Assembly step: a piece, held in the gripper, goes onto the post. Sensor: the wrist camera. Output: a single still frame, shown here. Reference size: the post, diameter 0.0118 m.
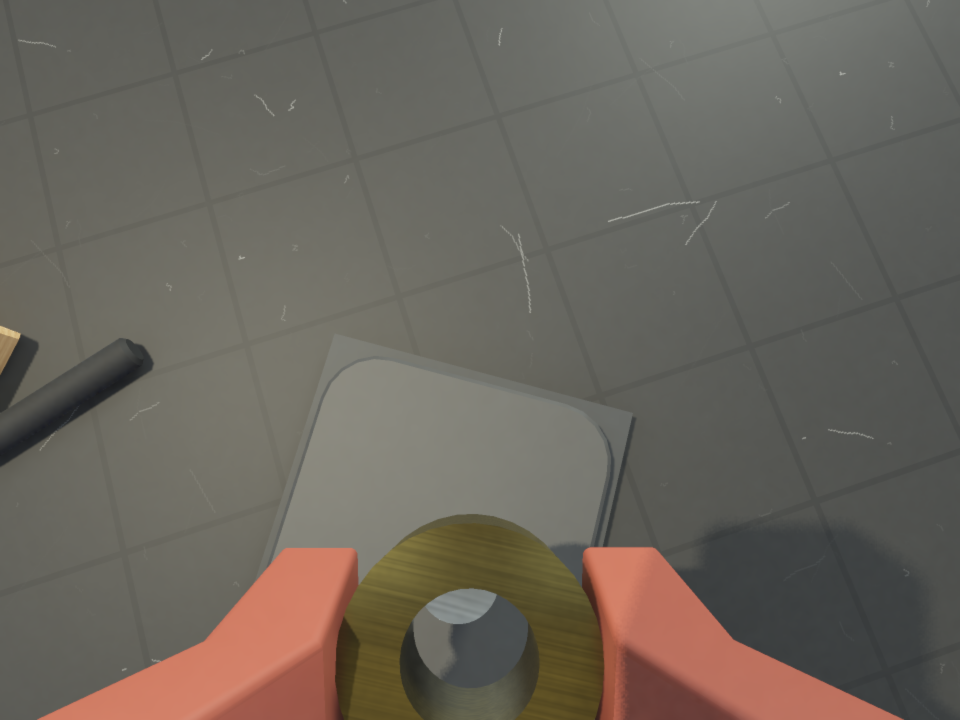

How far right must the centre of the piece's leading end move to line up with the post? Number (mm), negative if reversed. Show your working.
Leading end at [470, 626], post at [458, 581]
Gap along the axis ≈ 15.0 mm
Pushed straight on, it lands at [472, 604]
Its miss has a component of 14.4 px right
Scale that way ≈ 6.93 px/mm
Offset = 14.4 / 6.93 = 2.1 mm
Answer: -2.1

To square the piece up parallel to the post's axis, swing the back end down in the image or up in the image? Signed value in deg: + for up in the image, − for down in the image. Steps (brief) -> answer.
Leading end at [470, 626]
10 mm back along its center line: [470, 649]
If it were straight, that would be at [469, 647]
The difference has a component of 2.3 px down in the image
At about 10.09 px/mm, that's 2.3 / 10.09 = 0.2 mm
Its back end leans asin(0.2 / 10) = 1° that way, so its leading end points up in the image
Answer: 1

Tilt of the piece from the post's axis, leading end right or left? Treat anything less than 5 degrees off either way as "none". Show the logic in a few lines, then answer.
Leading end at [470, 626]
10 mm back along its center line: [470, 649]
If it were straight, that would be at [469, 647]
The difference has a component of 0.8 px right
At about 9.45 px/mm, that's 0.8 / 9.45 = 0.1 mm
Its back end leans asin(0.1 / 10) = 1° that way, so its leading end points left
Answer: none

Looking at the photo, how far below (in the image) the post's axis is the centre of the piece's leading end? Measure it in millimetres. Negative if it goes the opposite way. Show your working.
Leading end at [470, 626], post at [458, 581]
Gap along the axis ≈ 15.0 mm
Pushed straight on, it lands at [472, 604]
Its miss has a component of 23.1 px down in the image
Scale that way ≈ 7.28 px/mm
Offset = 23.1 / 7.28 = 3.2 mm
Answer: 3.2
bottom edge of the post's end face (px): [457, 624]
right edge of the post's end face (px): [498, 581]
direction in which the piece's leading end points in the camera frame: [-0.01, 0.17, 0.99]
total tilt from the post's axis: 1 degree
